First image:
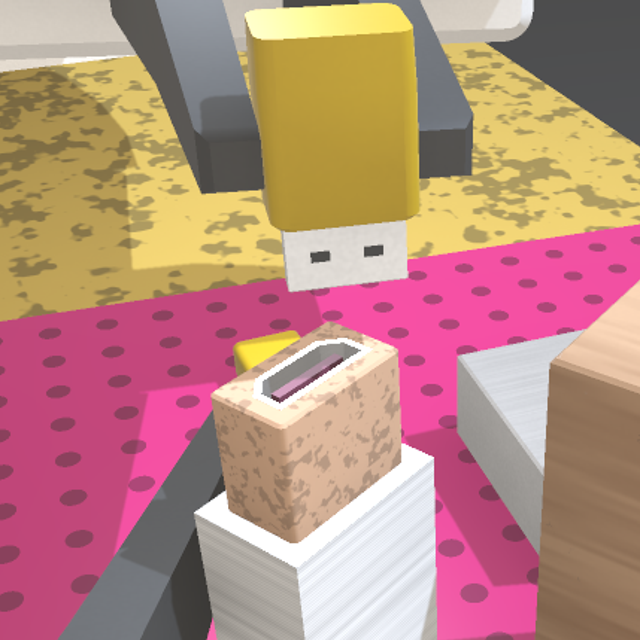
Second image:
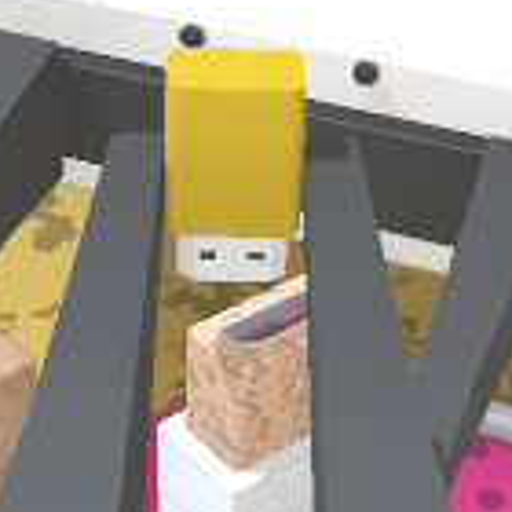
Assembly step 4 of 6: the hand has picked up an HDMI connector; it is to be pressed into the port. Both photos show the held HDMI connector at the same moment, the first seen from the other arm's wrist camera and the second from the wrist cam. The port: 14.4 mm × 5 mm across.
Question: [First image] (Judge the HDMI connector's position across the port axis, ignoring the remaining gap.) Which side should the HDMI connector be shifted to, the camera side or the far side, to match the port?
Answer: The camera side, 3.8 mm.
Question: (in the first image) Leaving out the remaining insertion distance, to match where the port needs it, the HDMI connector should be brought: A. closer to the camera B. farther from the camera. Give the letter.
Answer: A
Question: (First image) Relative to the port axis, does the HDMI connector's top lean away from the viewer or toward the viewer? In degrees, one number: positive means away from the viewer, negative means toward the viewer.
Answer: 0
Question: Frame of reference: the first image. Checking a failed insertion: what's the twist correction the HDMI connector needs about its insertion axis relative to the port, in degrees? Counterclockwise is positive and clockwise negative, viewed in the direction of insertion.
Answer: 39°
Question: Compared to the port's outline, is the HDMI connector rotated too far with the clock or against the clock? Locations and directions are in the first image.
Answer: with
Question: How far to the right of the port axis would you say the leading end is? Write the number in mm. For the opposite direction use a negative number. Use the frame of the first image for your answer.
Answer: 5.4
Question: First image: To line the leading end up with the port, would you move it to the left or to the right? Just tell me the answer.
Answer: left
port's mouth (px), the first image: (307,369)
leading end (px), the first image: (345,277)
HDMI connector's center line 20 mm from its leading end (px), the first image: (334,114)
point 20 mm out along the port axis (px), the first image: (292,217)
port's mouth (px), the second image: (273,319)
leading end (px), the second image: (231,272)
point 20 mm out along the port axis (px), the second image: (279,196)
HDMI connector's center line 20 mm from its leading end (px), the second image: (234,140)
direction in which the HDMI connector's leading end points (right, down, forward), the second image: [-0.03, 0.84, 0.55]
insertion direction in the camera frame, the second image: [-0.03, 0.84, 0.55]
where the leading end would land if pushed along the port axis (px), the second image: (230,333)
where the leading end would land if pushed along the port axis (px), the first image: (350,349)
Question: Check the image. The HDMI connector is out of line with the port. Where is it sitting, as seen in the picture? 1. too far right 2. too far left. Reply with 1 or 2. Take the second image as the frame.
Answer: 2
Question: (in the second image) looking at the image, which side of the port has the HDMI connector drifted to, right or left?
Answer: left
